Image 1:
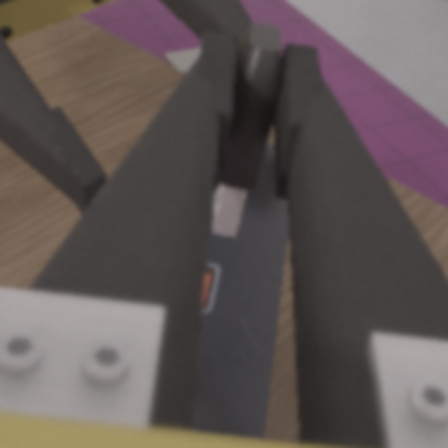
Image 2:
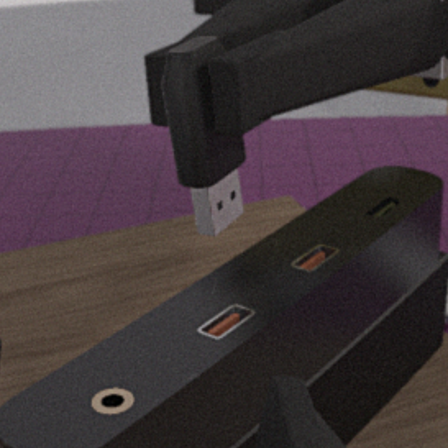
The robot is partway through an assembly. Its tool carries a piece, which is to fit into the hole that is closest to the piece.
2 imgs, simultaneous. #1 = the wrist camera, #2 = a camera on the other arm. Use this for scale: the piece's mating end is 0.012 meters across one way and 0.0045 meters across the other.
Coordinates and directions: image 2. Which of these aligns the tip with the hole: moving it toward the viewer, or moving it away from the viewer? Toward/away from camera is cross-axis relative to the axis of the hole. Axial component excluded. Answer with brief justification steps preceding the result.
Image 2: tip at [221, 223], hole at [226, 321]
Image 1: tip at [225, 216], hole at [200, 286]
Let g be the gap along the axis, d the offset away from image 2's camera, and s the offset to the right in image 2
s ≈ -0.2 mm
In image 2 it looks 21.0 mm out along the axis: 0.85 g + 0.53 d = 21.0
In image 1 it looks 13.1 mm out along the axis: 0.74 g - 0.56 d - 0.38 s = 13.1
Solving: g = 21.5 mm, d = 5.1 mm
=> Toward
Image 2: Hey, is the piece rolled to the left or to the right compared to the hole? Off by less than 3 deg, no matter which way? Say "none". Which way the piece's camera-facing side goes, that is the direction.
Right
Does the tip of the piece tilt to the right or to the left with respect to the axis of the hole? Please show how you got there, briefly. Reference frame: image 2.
Tip at [221, 223]
30 mm back along its center line: [200, 90]
If it were straight, that would be at [213, 89]
The difference has a component of 13.3 px to the left
At about 4.95 px/mm, that's 13.3 / 4.95 = 2.7 mm
Its top leans asin(2.7 / 30) = 5° that way, so its tip points to the right
=> Right
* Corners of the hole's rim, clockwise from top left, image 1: [194, 263], [217, 267], [207, 310], [182, 306]
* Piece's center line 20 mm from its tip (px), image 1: [244, 129]
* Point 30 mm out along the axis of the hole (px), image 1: [216, 166]
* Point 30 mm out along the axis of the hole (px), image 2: [220, 196]
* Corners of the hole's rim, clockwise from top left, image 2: [199, 330], [234, 305], [253, 312], [218, 337]
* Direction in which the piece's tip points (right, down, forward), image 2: [0.18, 0.89, 0.43]
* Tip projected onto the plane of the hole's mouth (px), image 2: [225, 309]
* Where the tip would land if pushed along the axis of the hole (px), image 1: [213, 302]
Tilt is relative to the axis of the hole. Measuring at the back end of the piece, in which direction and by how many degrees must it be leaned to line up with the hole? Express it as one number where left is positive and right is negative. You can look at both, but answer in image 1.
+4°
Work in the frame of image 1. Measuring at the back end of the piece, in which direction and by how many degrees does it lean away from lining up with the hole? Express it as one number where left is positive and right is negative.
-4°
